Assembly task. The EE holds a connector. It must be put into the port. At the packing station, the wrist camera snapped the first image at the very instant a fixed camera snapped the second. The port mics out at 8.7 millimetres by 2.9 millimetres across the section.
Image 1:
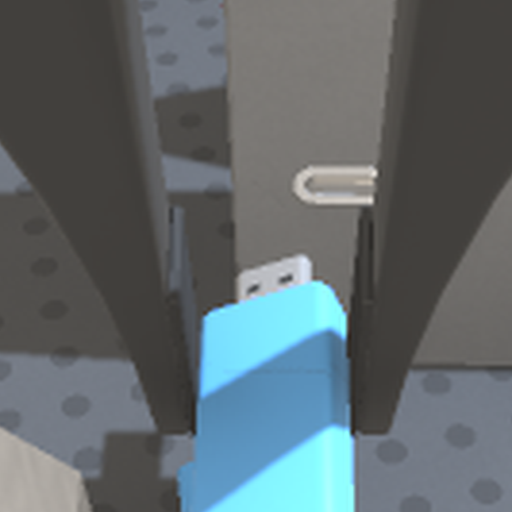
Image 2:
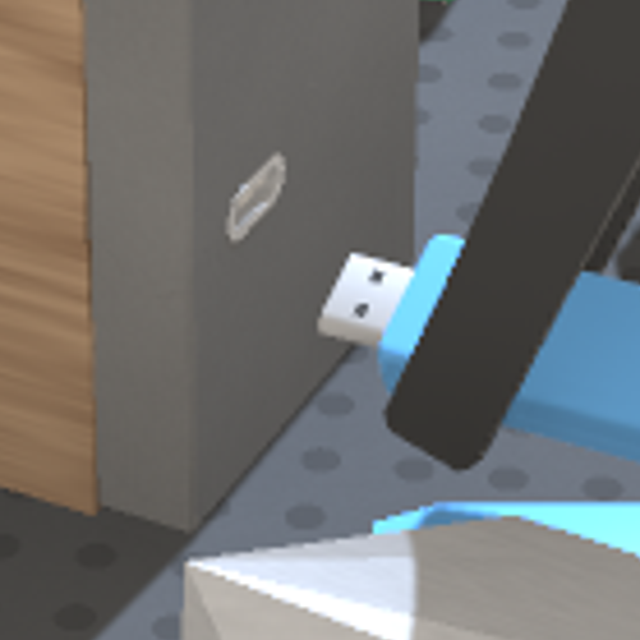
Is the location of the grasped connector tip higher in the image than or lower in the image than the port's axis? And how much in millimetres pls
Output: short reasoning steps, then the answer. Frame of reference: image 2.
Leading end at [336, 292], port at [256, 197]
Gap along the axis ≈ 11.5 mm
Pushed straight in, it lands at [218, 259]
Its miss has a component of 69.8 px toward the bottom of the picture
Scale that way ≈ 11.27 px/mm
Offset = 69.8 / 11.27 = 6.2 mm
Answer: lower, 6.2 mm

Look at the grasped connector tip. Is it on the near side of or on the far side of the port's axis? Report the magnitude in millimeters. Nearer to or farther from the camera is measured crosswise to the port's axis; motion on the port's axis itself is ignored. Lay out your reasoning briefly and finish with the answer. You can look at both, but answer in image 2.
Image 2: leading end at [336, 292], port at [256, 197]
Image 1: leading end at [274, 270], port at [342, 185]
Let g be the gap along the axis, d the offset away from image 2's camera, and s the offset downward in image 2
s ≈ 6.2 mm
In image 2 it looks 8.9 mm out along the axis: 0.92 g + 0.38 d = 8.9
In image 1 it looks -7.3 mm across the axis (right is positive): 0.79 d - 0.61 s = -7.3
Solving: g = 11.5 mm, d = -4.5 mm
Answer: near side, 4.5 mm

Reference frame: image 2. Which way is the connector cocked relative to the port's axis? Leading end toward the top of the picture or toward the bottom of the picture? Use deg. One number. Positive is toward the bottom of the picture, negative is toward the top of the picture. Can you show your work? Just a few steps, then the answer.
Leading end at [336, 292]
20 mm back along its center line: [549, 349]
If it were straight, that would be at [546, 352]
The difference has a component of 3.9 px toward the top of the picture
At about 11.71 px/mm, that's 3.9 / 11.71 = 0.3 mm
Its rear end leans asin(0.3 / 20) = 1° that way, so its leading end points toward the bottom of the picture
Answer: 1

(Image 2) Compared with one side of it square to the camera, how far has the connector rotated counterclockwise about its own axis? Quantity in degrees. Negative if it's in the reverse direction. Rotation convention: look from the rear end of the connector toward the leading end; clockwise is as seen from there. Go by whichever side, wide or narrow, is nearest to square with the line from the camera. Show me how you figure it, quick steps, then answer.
Across its leading end, its midline runs from [317, 329] to [354, 256]
Square to the camera, that would run from [323, 338] to [348, 247]
So it's rolled about 32° clockwise
Answer: -32

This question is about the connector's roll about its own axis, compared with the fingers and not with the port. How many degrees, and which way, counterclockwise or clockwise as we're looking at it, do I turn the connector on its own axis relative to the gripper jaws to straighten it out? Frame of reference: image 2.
22 degrees clockwise

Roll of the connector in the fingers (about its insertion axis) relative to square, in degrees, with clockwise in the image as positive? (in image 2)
-22°

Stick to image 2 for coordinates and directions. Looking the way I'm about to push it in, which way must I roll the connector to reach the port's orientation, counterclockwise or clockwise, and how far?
Clockwise, 21°.

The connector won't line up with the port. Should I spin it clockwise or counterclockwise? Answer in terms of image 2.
Spin it 21° clockwise.
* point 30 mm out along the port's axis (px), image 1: [343, 386]
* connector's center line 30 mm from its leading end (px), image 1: [272, 495]
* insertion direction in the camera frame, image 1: [0.03, -0.75, 0.66]
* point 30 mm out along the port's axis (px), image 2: [564, 283]
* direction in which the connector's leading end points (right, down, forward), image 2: [-0.92, -0.23, 0.32]
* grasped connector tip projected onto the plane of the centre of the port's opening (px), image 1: [277, 200]
